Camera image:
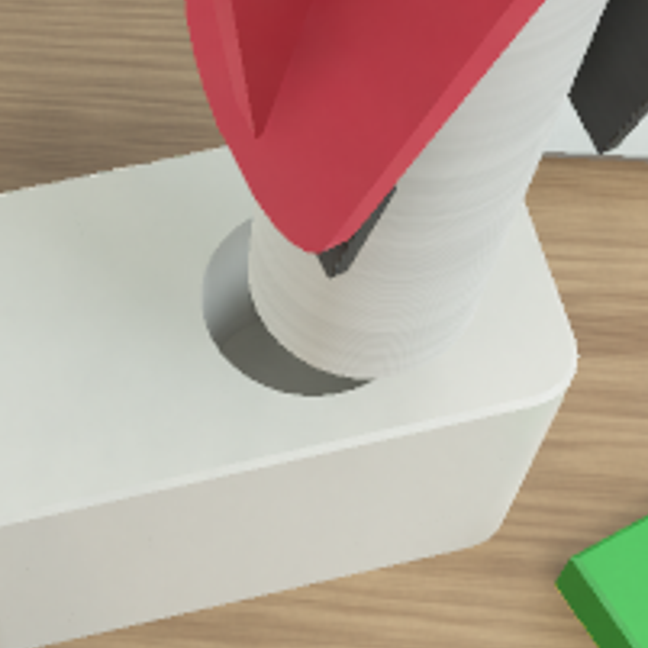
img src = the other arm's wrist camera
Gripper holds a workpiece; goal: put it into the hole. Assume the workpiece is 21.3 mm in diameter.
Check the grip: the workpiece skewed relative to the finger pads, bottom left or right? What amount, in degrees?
1° right
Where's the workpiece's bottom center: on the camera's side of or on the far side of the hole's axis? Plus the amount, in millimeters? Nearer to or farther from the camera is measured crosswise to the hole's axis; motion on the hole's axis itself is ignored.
3.3 mm to the camera's side
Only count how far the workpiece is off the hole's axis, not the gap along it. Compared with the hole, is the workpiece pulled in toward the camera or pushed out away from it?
Pulled in
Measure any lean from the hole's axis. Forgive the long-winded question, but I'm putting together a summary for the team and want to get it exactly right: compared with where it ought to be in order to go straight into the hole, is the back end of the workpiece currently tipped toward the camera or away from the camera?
Toward
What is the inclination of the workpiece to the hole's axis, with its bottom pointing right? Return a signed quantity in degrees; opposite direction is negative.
-2
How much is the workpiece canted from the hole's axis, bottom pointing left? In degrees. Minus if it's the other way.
+2
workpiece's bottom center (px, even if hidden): (362, 281)
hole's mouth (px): (310, 297)
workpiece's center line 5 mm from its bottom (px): (368, 255)
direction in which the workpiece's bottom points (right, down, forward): [-0.01, 0.28, 0.96]
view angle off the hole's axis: 30°
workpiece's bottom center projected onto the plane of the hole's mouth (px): (351, 333)
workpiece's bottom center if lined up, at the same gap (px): (318, 243)
